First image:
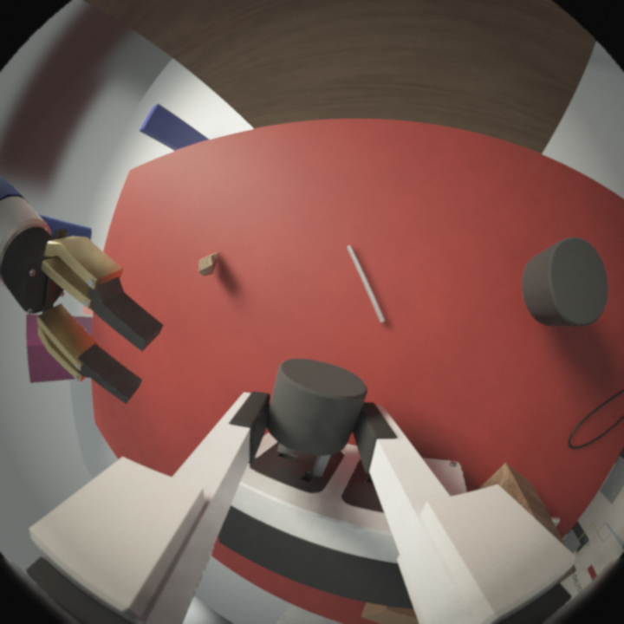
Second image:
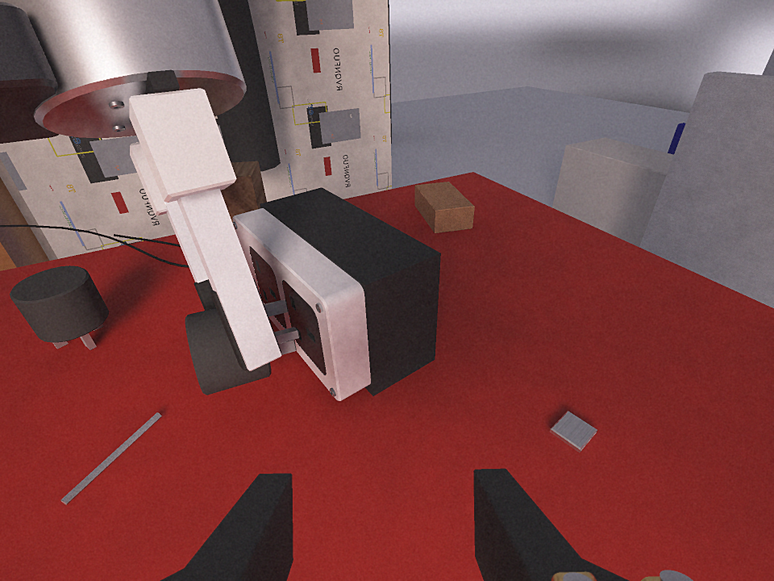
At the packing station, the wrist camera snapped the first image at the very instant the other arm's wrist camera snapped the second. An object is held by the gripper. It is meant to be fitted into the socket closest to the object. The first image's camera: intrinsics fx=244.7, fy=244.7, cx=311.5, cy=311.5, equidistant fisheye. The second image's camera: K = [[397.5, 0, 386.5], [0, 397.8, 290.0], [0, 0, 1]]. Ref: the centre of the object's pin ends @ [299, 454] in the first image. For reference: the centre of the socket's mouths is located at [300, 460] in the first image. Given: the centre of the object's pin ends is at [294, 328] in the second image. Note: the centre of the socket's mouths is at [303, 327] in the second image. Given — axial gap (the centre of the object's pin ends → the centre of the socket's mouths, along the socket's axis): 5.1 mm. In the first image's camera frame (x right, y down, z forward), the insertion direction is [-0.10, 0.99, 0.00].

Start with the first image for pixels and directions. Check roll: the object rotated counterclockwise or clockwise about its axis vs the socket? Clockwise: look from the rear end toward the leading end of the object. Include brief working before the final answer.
Across its leading end, its midline runs from [277, 449] to [321, 459]
Matched to the socket, that would run from [280, 444] to [319, 464]
So it's rolled about 23° counterclockwise
Answer: Counterclockwise

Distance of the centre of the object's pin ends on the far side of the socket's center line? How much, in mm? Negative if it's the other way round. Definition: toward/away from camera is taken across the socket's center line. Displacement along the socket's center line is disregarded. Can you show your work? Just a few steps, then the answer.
The first image: leading end at [299, 454], socket at [300, 460]
The second image: leading end at [294, 328], socket at [303, 327]
Let g be the gap along the axis, d the offset away from the first image's camera, and s the offset to the right in the first image
s ≈ -0.6 mm
In the first image it looks 3.1 mm out along the axis: 0.82 g + 0.57 d = 3.1
In the second image it looks -1.5 mm across the axis (down is positive): 0.95 d - 0.31 s = -1.5
Solving: g = 5.0 mm, d = -1.8 mm
Answer: -1.8

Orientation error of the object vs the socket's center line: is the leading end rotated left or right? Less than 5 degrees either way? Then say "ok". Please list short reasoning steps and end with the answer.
Leading end at [299, 454]
30 mm back along its center line: [314, 408]
If it were straight, that would be at [305, 403]
The difference has a component of 9.6 px right
At about 2.13 px/mm, that's 9.6 / 2.13 = 4.5 mm
Its rear end leans asin(4.5 / 30) = 9° that way, so its leading end points left
Answer: Left

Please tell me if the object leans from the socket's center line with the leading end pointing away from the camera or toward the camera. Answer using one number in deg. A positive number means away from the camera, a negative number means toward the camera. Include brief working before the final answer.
Leading end at [299, 454]
30 mm back along its center line: [314, 408]
If it were straight, that would be at [305, 403]
The difference has a component of 3.0 px toward the camera
At about 0.78 px/mm, that's 3.0 / 0.78 = 3.8 mm
Its rear end leans asin(3.8 / 30) = 7° that way, so its leading end points away from the camera
Answer: 7
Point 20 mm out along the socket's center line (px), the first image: [303, 429]
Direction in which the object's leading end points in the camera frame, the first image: [-0.25, 0.96, 0.13]
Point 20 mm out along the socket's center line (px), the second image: [268, 344]
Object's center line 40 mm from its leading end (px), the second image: [212, 350]
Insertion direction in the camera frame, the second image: [0.80, -0.36, 0.48]
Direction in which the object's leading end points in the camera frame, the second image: [0.90, -0.22, 0.38]
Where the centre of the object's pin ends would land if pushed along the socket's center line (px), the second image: [303, 325]
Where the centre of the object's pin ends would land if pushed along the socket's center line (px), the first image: [298, 462]

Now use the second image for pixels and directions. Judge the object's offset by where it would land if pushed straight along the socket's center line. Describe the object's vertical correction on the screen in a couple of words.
Move it down

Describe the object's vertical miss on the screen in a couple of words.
Too far up
